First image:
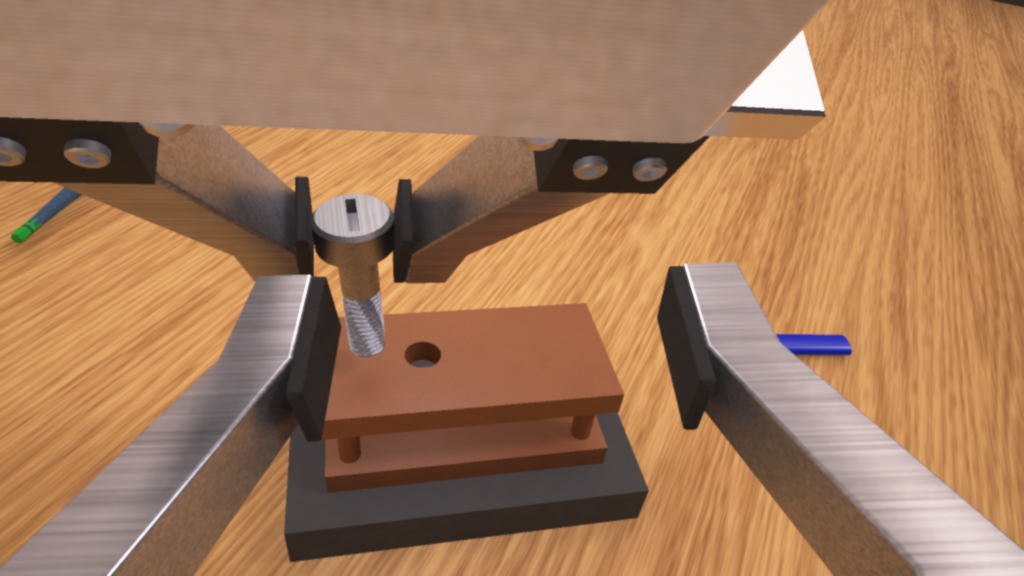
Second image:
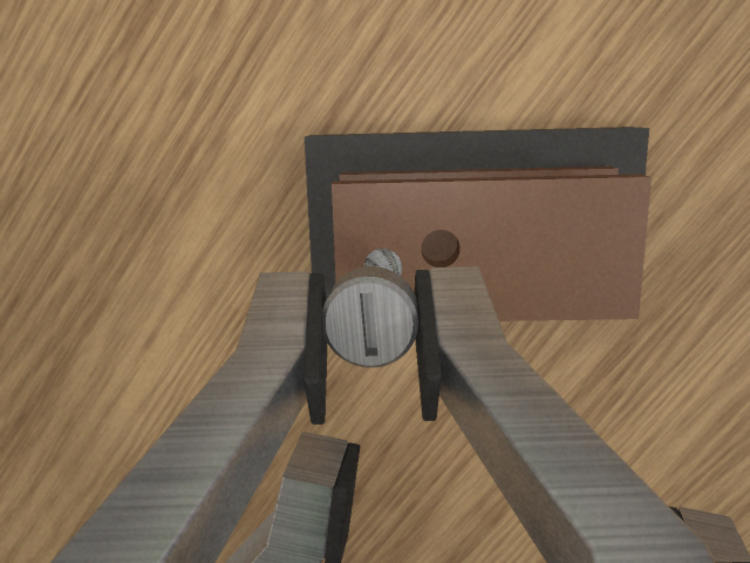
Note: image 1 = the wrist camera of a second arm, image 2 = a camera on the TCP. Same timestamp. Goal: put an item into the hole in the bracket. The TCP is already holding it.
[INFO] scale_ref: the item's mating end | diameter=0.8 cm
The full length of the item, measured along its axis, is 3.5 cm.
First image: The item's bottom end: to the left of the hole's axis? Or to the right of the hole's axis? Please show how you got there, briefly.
Tip at (367, 344), hole at (422, 354)
Gap along the axis ≈ 6.4 mm
Pushed straight in, it lands at (368, 364)
Its miss has a component of 54.5 px left
Scale that way ≈ 4.44 px/mm
Offset = 54.5 / 4.44 = 12.3 mm
Answer: Left
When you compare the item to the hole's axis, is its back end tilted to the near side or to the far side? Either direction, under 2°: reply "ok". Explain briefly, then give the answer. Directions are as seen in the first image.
Tip at (367, 344)
30 mm back along its center line: (354, 235)
If it were straight, that would be at (362, 233)
The difference has a component of 2.1 px to the near side
At about 3.08 px/mm, that's 2.1 / 3.08 = 0.7 mm
Its back end leans asin(0.7 / 30) = 1° that way, so its tip points to the far side
Answer: ok
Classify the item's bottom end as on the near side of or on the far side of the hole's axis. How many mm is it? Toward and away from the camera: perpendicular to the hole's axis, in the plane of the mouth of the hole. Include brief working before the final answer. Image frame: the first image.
The first image: tip at (367, 344), hole at (422, 354)
The second image: tip at (383, 265), hole at (440, 249)
Let g be the gap along the axis, d the offset away from the first image's camera, and s the offset to the right in the first image
s ≈ -12.3 mm
In the first image it looks 2.0 mm out along the axis: 0.7 g + 0.72 d + 0.04 s = 2.0
In the second image it looks -0.5 mm out along the axis: 0.23 g - 0.9 d + 0.36 s = -0.5
Solving: g = 6.4 mm, d = -2.7 mm
Answer: Near side, 2.7 mm
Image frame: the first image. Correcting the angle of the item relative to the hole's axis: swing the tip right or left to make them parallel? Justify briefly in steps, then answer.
Tip at (367, 344)
30 mm back along its center line: (354, 235)
If it were straight, that would be at (362, 233)
The difference has a component of 7.4 px left
At about 5.37 px/mm, that's 7.4 / 5.37 = 1.4 mm
Its back end leans asin(1.4 / 30) = 3° that way, so its tip points right
Answer: Left
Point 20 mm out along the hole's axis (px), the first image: (424, 288)
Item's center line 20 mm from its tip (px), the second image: (376, 295)
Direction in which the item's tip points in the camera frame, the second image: [0.08, -0.29, 0.96]
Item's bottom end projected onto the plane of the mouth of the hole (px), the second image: (383, 258)
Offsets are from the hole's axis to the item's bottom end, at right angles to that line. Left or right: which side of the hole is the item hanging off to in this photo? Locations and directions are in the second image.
left
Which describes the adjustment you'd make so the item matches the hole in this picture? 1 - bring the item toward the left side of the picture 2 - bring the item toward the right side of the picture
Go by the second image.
2
